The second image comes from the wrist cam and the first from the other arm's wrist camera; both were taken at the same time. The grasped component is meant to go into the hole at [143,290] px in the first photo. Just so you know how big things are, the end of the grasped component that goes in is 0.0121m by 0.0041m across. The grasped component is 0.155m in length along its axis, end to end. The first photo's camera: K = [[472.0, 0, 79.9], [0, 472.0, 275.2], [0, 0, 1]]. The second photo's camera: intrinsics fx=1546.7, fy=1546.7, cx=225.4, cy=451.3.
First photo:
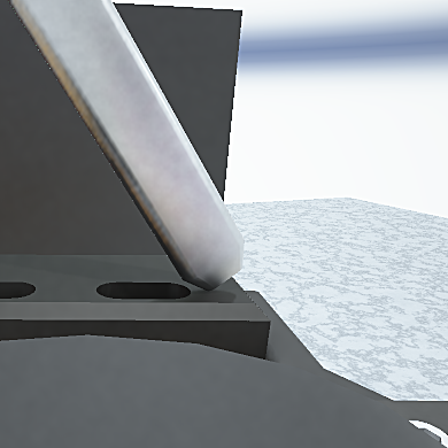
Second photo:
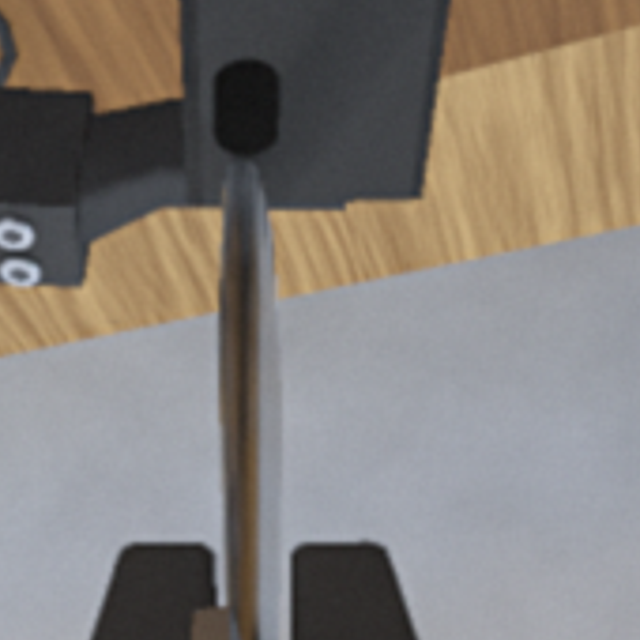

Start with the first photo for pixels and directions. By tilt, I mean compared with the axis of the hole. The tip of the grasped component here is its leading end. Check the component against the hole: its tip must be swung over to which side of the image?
Left
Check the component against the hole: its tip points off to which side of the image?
Right
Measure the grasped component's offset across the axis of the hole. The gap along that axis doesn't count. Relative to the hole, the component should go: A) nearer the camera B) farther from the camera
A
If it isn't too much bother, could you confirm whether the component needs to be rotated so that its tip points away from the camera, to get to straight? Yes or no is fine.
No
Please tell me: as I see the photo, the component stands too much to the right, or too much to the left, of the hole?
Too much to the right
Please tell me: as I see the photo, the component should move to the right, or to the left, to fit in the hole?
To the left
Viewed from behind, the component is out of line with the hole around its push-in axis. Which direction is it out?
Counterclockwise
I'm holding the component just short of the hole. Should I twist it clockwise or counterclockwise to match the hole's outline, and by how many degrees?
Clockwise, 13 degrees.
